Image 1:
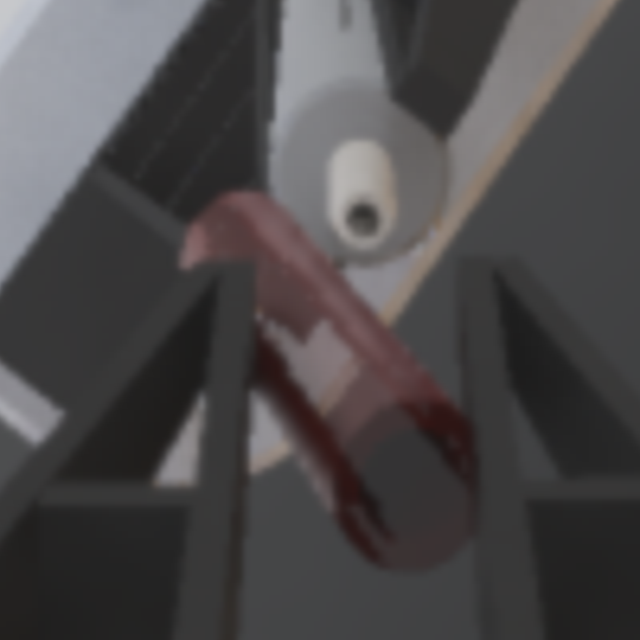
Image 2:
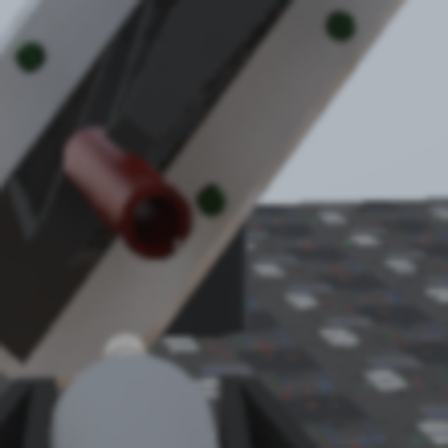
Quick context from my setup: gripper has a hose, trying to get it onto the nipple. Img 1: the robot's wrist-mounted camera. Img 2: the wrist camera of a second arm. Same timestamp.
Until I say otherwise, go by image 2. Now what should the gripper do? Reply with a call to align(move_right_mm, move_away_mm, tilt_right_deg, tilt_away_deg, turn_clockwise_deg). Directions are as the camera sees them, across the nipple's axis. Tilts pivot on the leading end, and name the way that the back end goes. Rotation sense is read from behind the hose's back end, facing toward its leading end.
align(-3.9, 5.7, 8, -9, 0)
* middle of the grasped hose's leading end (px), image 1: [242, 253]
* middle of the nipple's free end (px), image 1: [363, 220]
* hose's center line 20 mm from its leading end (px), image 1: [314, 352]
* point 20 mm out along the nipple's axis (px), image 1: [369, 307]
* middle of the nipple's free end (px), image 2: [125, 354]
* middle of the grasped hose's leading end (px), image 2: [157, 222]
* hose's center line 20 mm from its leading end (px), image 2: [122, 187]
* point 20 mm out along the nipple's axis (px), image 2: [117, 261]
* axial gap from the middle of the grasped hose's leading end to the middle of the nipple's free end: 12.6 mm
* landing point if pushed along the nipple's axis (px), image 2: [165, 276]
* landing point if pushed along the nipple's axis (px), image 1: [248, 203]
